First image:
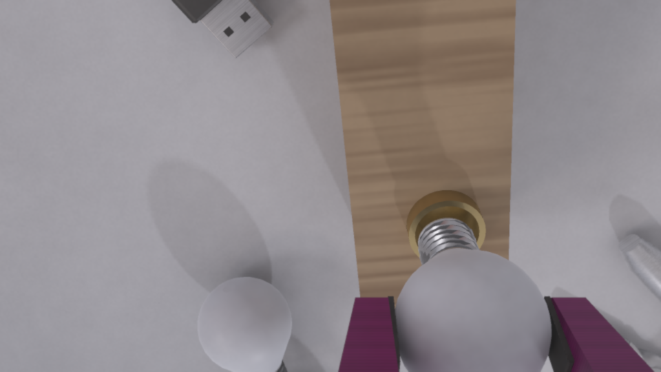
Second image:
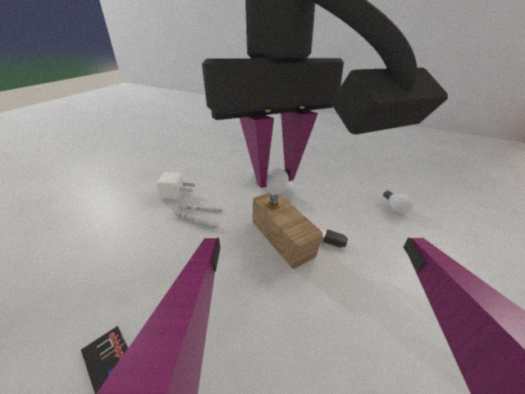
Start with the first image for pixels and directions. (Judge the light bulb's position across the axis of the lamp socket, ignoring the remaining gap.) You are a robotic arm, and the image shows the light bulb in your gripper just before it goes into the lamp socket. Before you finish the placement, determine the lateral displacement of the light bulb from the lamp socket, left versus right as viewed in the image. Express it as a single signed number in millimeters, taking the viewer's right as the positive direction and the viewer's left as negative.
-0.7 mm

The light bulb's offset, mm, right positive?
-0.7 mm

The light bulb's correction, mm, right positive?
0.7 mm
